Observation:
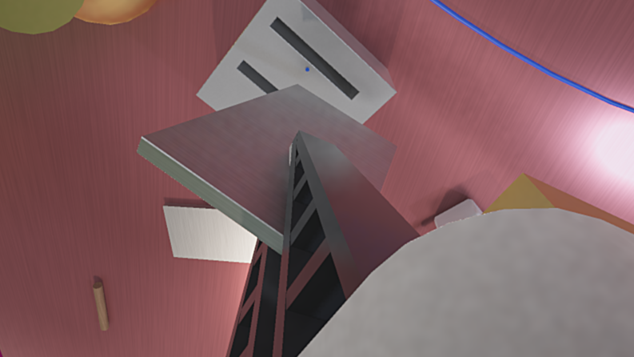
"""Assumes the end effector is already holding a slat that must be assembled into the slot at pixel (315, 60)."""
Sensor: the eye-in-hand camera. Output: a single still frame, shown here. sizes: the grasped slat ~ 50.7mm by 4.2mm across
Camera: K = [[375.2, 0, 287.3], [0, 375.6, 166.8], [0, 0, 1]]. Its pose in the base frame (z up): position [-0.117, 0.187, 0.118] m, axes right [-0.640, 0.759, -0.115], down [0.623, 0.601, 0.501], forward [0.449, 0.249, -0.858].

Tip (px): [344, 118]
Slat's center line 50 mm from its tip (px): [308, 149]
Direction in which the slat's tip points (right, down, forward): [0.36, -0.31, 0.88]
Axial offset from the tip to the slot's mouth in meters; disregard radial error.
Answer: Unclear when looking along the axis: roughly 0.0190 to 0.0380 m. A look from the side would settle it.
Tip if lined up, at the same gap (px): [312, 75]
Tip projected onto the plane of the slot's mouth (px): [343, 98]
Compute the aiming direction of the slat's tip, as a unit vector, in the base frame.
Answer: [-0.02, 0.30, -0.95]
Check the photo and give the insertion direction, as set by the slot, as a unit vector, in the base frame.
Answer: [0.00, 0.00, -1.00]
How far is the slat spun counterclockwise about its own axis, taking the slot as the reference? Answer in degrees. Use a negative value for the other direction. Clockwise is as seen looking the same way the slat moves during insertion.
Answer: 15
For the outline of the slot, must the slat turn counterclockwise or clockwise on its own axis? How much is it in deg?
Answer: Clockwise, 15 deg
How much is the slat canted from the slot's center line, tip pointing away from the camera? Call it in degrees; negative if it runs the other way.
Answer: 11
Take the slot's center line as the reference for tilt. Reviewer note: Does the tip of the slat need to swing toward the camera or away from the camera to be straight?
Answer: The tip needs to swing 11° toward the camera.
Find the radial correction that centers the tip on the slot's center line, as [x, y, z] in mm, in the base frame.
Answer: [-4.7, -22.5, 0.0]
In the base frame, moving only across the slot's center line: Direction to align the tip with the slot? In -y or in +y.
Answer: -y
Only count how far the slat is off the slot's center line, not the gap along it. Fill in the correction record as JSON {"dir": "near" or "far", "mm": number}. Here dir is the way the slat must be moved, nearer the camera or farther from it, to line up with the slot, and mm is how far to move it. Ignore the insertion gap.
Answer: {"dir": "near", "mm": 18.0}
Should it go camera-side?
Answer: Yes.
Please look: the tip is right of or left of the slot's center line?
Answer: Right
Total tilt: 18 deg
